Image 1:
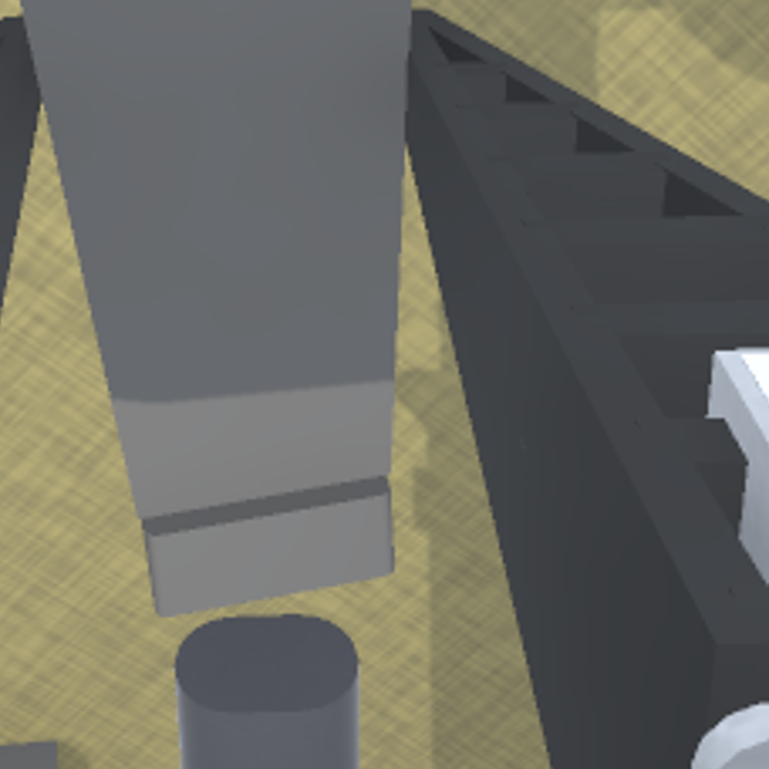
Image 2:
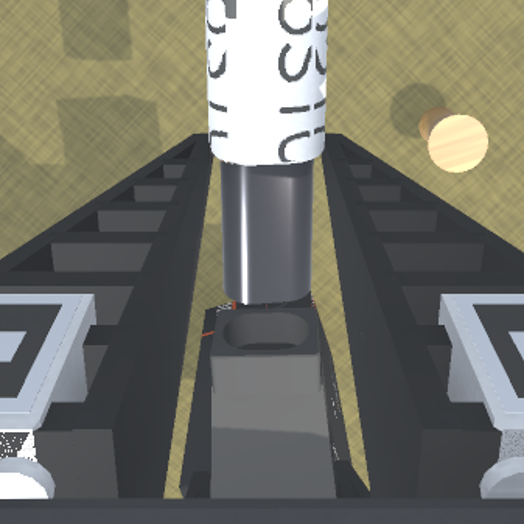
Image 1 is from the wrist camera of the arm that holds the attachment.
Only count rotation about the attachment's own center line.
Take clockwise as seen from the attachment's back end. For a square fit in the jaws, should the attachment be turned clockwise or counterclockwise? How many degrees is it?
Clockwise, 9°
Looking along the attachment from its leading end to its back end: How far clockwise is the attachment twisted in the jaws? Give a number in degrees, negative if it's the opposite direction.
+9
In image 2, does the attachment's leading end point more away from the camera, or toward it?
Toward
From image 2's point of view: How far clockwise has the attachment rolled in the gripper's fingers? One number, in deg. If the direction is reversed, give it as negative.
+9
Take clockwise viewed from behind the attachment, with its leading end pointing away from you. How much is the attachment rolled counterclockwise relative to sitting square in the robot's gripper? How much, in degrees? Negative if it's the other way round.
+9
